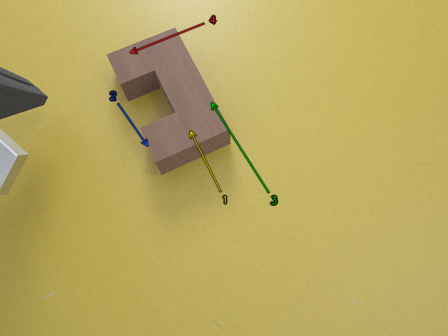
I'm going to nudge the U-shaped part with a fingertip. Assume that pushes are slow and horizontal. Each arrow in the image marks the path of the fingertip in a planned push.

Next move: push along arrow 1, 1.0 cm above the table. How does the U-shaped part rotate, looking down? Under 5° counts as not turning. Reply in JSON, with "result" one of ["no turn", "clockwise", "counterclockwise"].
{"result": "no turn"}

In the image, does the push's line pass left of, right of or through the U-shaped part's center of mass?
Through it

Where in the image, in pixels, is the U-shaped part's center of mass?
(172, 97)

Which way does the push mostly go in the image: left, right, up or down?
up

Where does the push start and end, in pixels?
From (220, 191) to (190, 131)
